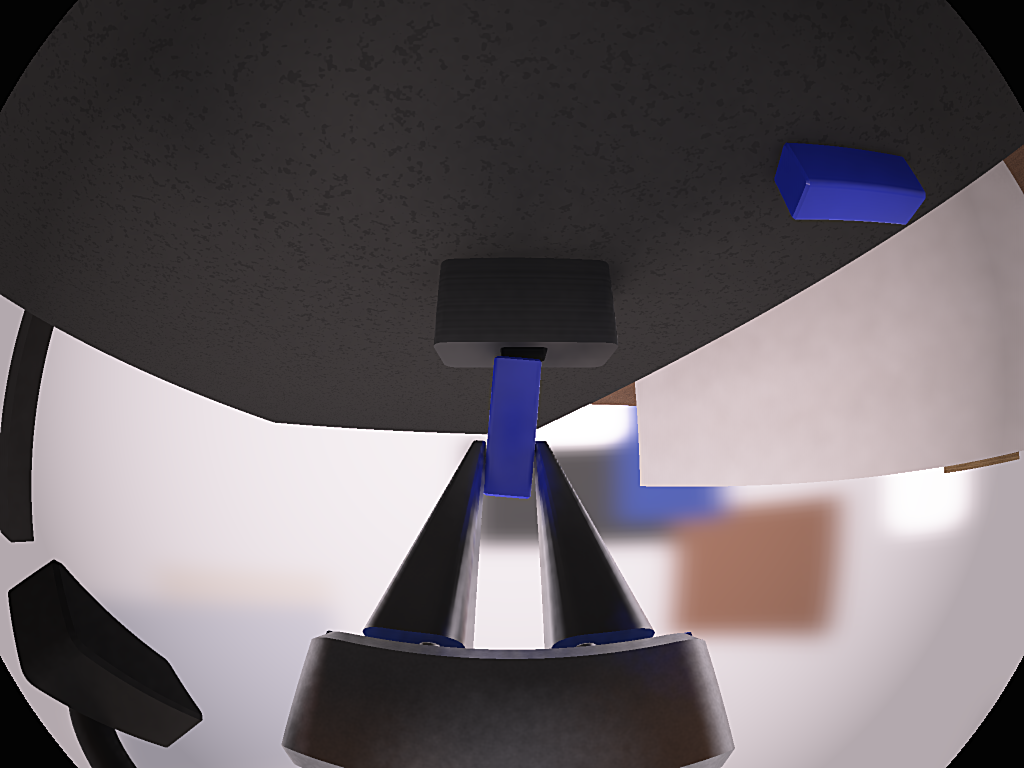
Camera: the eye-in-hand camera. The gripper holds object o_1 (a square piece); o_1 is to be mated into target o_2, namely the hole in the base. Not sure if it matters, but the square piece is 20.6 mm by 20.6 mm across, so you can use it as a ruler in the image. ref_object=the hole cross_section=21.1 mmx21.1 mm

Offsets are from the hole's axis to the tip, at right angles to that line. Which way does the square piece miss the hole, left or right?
left
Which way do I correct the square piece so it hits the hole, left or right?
right
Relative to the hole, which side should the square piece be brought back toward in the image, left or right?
Right
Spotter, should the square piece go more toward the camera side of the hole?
No
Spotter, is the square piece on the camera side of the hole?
Yes
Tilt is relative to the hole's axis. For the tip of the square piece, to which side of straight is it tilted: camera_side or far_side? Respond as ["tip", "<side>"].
["tip", "camera_side"]
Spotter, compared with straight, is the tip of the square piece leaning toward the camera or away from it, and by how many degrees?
Toward the camera, 7°
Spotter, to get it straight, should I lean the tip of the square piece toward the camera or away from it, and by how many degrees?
Away from the camera, 7°
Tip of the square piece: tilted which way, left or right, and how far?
5° to the right
